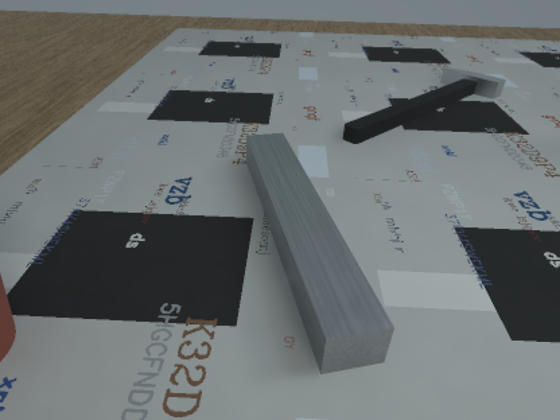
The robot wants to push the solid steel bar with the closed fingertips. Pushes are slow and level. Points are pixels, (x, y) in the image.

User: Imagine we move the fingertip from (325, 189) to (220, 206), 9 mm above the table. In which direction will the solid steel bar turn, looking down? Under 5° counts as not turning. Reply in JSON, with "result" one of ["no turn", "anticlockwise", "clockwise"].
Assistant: {"result": "anticlockwise"}
